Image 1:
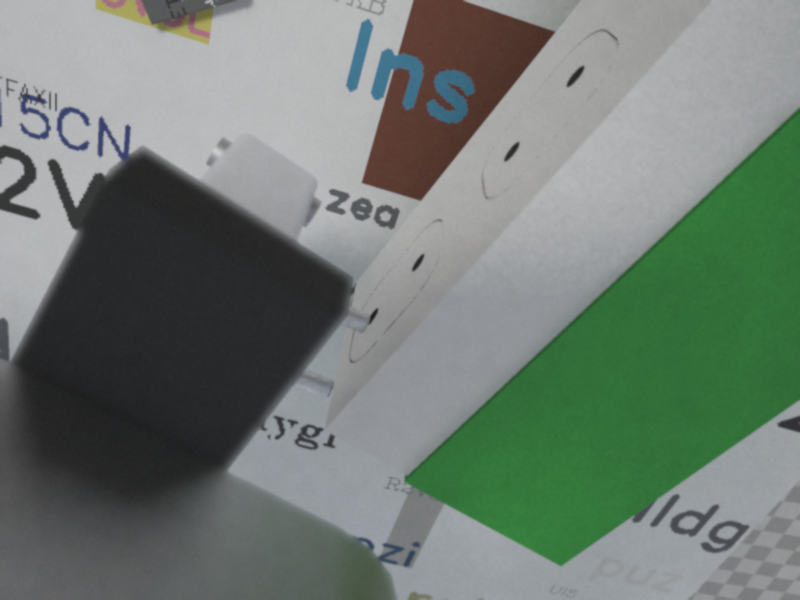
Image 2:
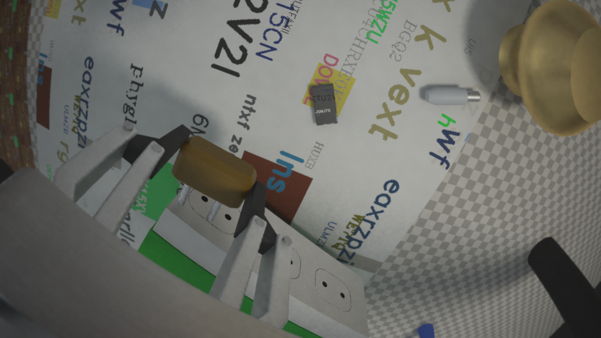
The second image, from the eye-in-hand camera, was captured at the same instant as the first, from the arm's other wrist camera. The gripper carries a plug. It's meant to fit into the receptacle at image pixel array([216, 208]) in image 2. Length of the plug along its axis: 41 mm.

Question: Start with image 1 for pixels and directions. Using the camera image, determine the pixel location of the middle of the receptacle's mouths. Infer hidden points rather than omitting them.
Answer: [394, 290]

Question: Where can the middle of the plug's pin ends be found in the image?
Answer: [348, 358]

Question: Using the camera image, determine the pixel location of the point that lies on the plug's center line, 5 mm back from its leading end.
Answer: [327, 349]

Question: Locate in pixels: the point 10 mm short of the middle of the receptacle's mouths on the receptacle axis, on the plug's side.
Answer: [360, 268]

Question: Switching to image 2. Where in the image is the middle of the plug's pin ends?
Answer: [194, 211]

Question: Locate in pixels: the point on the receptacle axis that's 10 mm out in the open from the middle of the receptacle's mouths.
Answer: [224, 198]

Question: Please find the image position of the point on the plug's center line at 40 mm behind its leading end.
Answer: [221, 157]

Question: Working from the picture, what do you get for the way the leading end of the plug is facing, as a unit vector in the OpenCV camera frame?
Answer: [-0.53, 0.75, 0.38]

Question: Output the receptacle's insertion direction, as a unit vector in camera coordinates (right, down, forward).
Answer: [-0.66, 0.66, 0.35]

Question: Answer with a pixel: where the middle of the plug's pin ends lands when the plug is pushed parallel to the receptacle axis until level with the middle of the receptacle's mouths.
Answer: [191, 215]

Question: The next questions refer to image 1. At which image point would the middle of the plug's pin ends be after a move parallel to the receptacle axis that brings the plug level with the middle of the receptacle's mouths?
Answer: [363, 367]

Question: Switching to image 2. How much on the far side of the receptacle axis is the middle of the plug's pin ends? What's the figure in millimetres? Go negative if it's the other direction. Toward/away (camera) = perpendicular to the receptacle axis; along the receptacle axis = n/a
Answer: -20.4

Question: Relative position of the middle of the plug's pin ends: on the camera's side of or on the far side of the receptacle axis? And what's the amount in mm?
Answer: Camera's side, 20.4 mm

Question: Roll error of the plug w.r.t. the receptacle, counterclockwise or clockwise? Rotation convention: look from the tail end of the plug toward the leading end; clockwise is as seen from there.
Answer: Counterclockwise

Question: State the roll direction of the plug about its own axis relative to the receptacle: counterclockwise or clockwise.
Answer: Counterclockwise

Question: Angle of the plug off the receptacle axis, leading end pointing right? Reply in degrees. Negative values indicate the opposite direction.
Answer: 9

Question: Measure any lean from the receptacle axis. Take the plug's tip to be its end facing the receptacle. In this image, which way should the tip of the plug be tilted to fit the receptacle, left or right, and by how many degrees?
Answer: Left, 9 degrees

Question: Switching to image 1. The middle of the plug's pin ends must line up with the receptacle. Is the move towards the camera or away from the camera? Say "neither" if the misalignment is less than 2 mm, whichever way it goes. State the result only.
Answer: Away

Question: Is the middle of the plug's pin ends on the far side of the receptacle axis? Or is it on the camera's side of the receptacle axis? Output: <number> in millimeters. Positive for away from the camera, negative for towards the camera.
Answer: -11.7

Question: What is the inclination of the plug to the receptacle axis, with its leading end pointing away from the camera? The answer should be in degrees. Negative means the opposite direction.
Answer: -5

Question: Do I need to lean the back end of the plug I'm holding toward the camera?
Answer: Yes.
